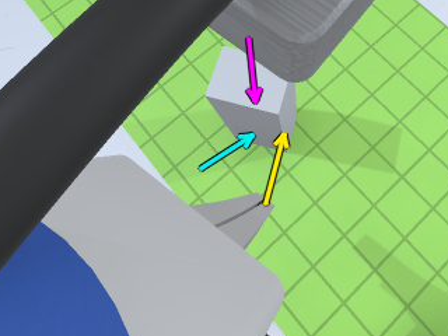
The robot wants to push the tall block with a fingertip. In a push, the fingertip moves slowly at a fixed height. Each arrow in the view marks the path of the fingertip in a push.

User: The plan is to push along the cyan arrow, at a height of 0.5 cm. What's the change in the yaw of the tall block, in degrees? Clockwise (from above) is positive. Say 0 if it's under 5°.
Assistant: 17
